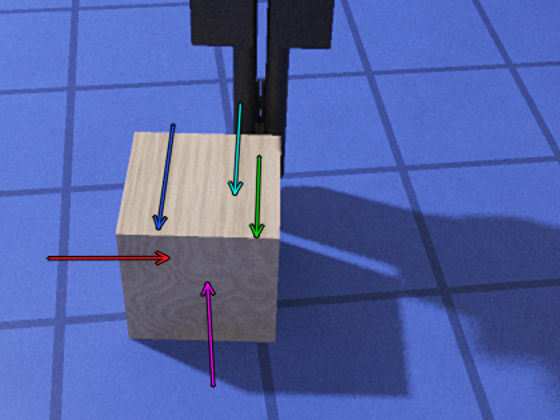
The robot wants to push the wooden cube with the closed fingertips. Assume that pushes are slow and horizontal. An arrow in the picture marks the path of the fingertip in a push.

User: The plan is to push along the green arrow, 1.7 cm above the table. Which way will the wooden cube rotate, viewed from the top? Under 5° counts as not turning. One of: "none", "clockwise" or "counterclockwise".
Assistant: clockwise
